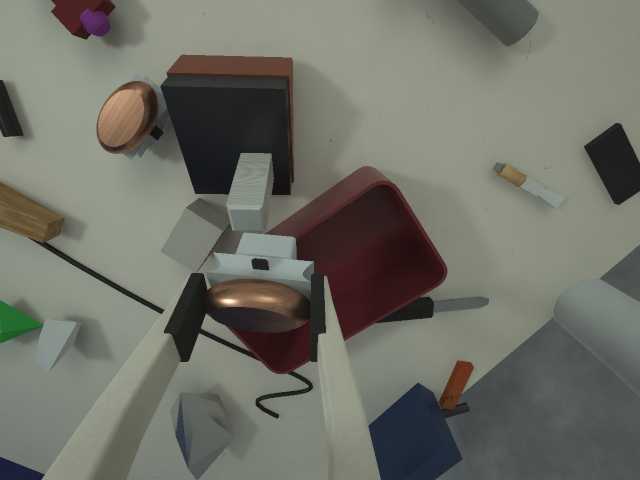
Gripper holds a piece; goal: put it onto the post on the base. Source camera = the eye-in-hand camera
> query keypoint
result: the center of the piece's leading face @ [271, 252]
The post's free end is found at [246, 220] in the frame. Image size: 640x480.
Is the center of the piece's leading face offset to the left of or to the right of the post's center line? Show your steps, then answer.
Leading end at [271, 252], post at [246, 220]
Gap along the axis ≈ 17.0 mm
Pushed straight on, it lands at [273, 231]
Its miss has a component of 28.6 px right
Scale that way ≈ 1.67 px/mm
Offset = 28.6 / 1.67 = 17.1 mm
So: right
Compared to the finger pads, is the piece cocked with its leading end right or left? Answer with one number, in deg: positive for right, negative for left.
6
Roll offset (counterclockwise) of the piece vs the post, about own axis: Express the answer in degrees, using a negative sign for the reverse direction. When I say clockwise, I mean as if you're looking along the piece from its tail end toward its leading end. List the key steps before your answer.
Across its leading end, its midline runs from [246, 249] to [296, 254]
Matched to the post, that would run from [246, 249] to [296, 254]
So it's rolled about 0°
So: 0
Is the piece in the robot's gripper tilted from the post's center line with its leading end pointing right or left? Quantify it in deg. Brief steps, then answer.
Leading end at [271, 252]
30 mm back along its center line: [259, 295]
If it were straight, that would be at [265, 295]
The difference has a component of 6.1 px left
At about 1.94 px/mm, that's 6.1 / 1.94 = 3.1 mm
Its tail end leans asin(3.1 / 30) = 6° that way, so its leading end points right
So: right, 6°
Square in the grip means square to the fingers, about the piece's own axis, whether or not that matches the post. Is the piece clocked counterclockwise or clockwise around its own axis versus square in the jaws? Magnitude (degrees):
0°
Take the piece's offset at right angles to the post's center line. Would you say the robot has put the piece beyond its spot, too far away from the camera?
Yes
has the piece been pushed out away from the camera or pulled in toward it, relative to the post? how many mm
pushed out away from the camera, 5.6 mm
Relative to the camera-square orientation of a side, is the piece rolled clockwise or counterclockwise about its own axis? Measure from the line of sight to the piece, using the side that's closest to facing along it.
counterclockwise
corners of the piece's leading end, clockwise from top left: [242, 231], [295, 236], [297, 270], [249, 266]
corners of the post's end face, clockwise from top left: [229, 209], [259, 209], [262, 230], [234, 230]
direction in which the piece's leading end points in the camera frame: [0.09, -0.72, 0.69]
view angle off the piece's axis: 50°
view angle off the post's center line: 45°
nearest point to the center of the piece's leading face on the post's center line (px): [242, 241]
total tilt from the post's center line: 6°
